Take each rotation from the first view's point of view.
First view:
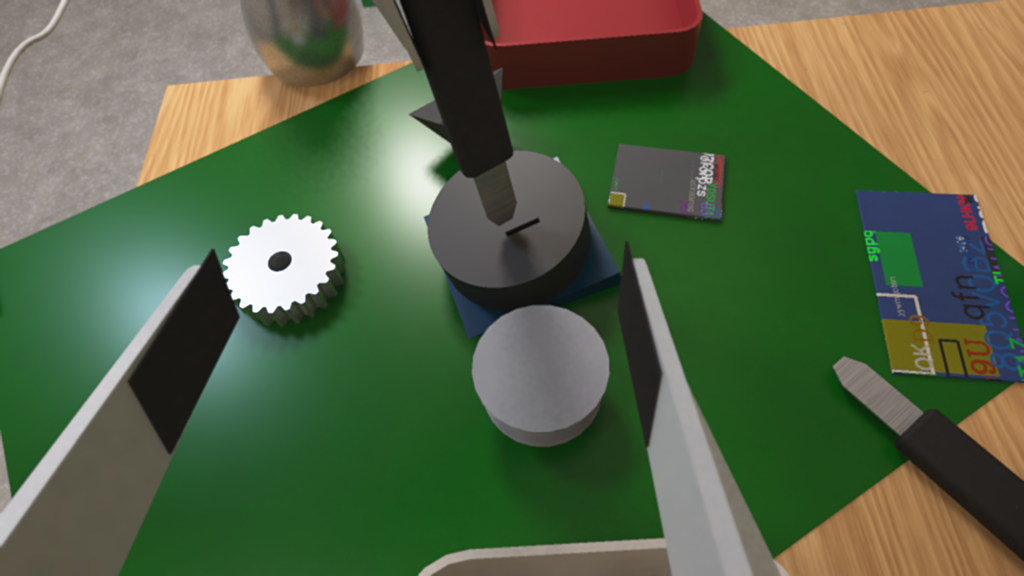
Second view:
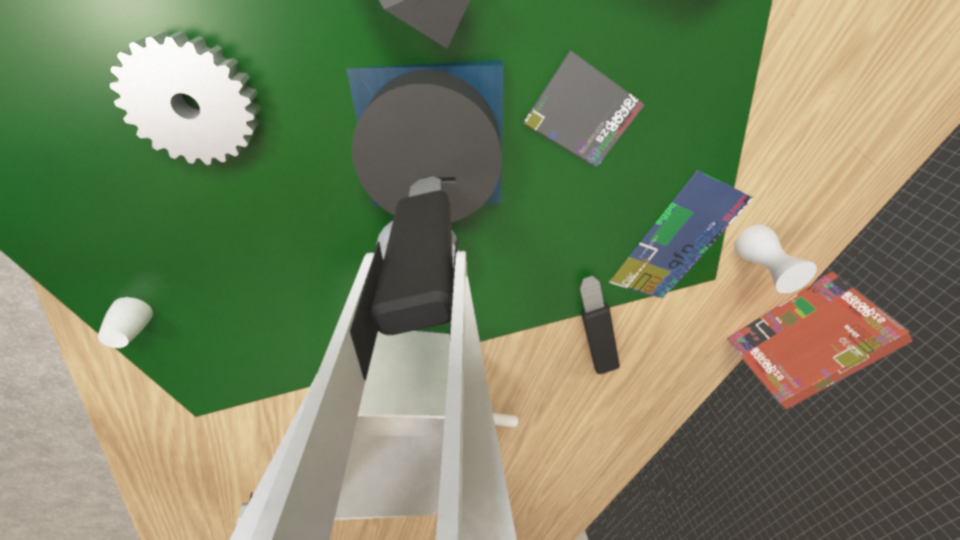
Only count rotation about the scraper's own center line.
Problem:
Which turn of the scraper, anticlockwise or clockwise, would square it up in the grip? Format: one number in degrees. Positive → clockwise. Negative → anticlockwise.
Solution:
11.1
